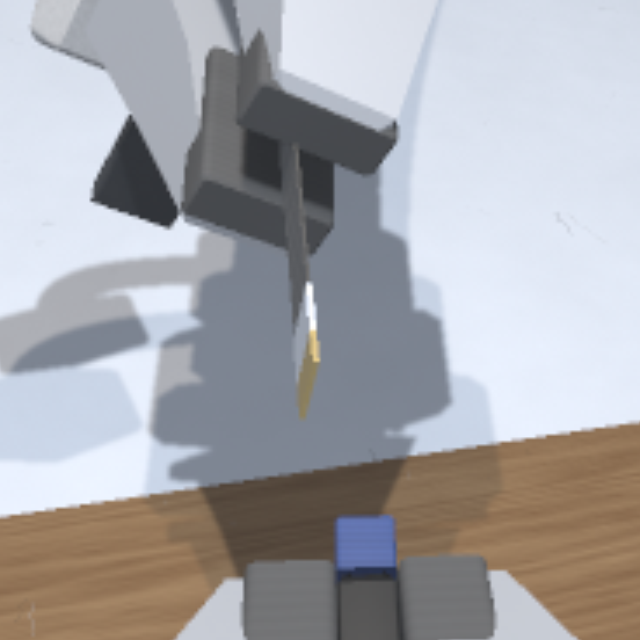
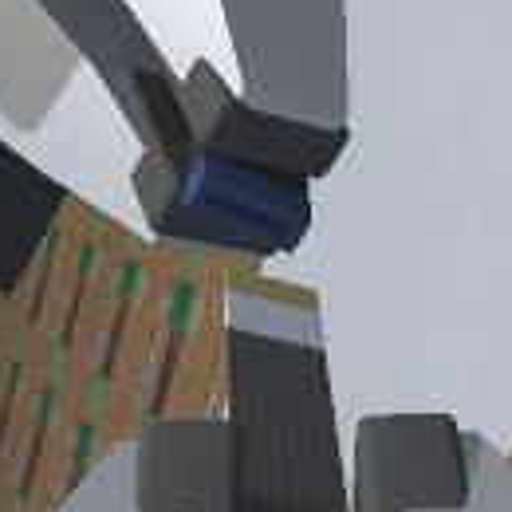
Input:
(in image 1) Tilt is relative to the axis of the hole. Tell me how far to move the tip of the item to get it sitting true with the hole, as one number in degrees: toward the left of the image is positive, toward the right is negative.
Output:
4°

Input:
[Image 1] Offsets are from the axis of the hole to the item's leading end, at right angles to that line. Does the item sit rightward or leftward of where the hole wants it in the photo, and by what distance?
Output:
Leftward, 4.7 mm

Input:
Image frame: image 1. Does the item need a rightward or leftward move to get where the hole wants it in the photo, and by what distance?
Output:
Rightward, 4.7 mm
